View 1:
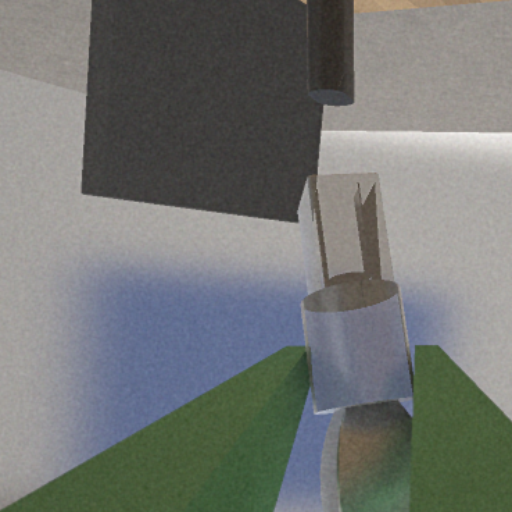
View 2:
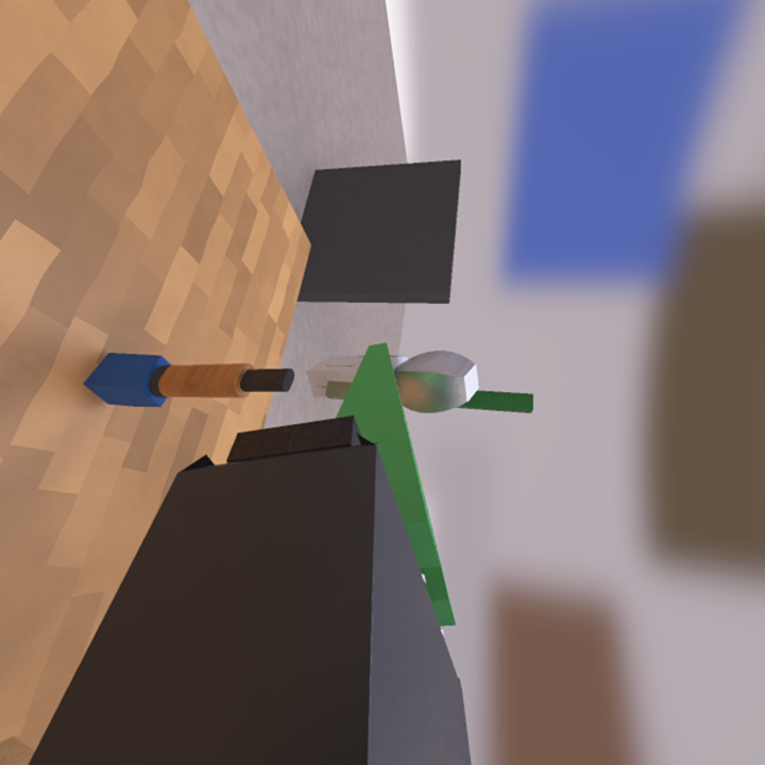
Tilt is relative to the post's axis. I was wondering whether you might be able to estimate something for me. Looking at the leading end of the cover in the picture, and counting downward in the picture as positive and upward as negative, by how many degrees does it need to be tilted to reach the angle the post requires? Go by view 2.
+3°
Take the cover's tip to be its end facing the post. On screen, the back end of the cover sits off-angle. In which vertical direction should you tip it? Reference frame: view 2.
Up
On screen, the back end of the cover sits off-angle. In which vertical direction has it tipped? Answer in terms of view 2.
Down
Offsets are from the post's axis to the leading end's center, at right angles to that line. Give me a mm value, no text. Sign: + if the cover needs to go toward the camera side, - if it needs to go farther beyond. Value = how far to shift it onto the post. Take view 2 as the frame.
1.4
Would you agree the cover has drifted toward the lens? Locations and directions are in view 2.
No
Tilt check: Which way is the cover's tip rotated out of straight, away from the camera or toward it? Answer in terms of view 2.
The tip is rotated 16° away from the camera.
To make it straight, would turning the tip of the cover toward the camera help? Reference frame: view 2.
Yes
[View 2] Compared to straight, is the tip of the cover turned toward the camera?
No
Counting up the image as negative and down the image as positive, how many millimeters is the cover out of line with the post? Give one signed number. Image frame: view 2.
-1.7 mm
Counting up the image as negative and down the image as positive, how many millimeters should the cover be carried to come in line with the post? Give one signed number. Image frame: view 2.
+1.7 mm
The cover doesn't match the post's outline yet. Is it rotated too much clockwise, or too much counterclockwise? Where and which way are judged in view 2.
It's rotated too much clockwise.
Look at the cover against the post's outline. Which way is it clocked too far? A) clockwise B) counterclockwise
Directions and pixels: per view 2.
A
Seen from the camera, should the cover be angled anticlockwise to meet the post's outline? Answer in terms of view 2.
Yes
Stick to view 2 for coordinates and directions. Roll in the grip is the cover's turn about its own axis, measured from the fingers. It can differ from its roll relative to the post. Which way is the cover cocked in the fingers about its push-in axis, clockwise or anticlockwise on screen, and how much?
clockwise, 16°
